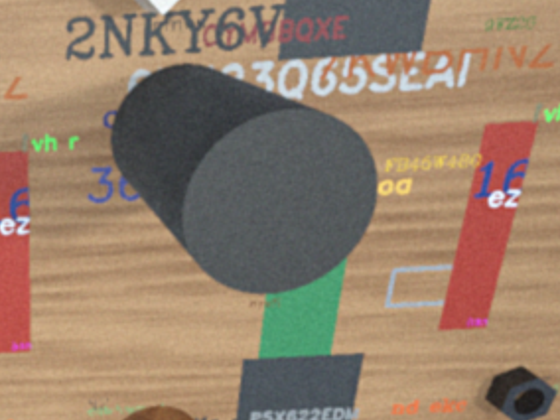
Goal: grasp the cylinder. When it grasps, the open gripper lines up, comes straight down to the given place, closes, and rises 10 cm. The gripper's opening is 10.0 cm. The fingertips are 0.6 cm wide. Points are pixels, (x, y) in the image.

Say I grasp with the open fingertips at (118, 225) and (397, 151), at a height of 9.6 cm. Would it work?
Yes.
